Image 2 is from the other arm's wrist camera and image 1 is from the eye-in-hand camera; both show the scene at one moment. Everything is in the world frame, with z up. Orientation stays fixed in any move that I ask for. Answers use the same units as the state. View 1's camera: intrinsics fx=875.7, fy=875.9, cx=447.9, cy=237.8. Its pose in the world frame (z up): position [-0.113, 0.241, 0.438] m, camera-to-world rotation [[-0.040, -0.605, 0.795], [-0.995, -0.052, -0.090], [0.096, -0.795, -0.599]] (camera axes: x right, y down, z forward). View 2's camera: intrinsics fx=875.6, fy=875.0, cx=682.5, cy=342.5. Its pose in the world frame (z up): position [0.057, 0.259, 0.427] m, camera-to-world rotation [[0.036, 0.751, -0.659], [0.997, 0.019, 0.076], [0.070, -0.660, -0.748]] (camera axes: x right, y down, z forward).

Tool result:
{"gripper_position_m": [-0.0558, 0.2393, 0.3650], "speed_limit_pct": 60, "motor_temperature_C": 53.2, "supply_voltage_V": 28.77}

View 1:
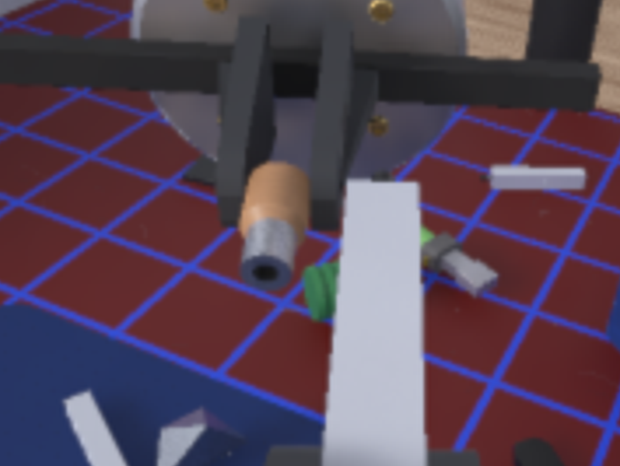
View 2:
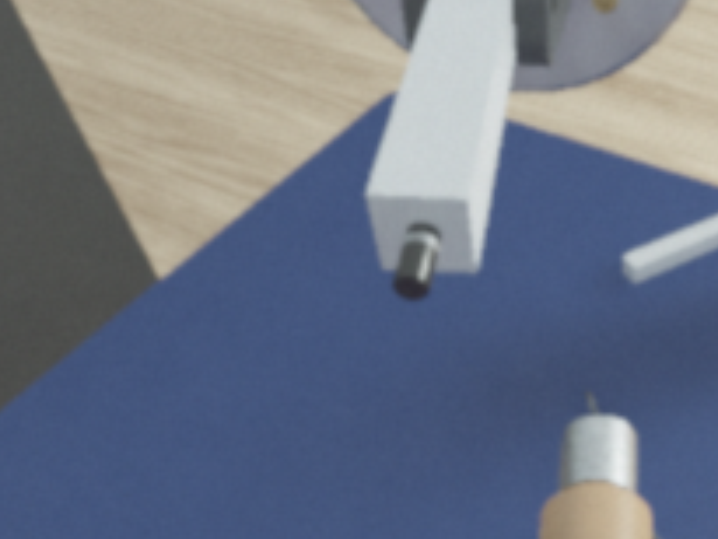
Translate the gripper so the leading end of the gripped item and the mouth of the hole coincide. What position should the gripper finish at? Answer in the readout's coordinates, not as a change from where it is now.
[-0.0531, 0.2574, 0.3436]

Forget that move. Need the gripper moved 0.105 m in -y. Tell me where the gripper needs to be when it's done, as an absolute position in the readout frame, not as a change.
[-0.0558, 0.1343, 0.3650]
